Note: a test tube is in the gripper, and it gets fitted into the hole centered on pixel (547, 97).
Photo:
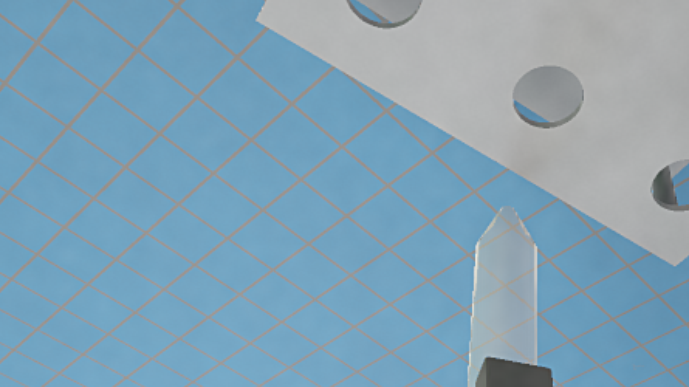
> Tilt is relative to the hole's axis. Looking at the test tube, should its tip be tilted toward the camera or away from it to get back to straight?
away

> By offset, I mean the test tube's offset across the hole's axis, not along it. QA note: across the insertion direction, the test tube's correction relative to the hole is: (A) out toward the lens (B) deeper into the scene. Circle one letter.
A

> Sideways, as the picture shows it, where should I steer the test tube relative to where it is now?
Further right
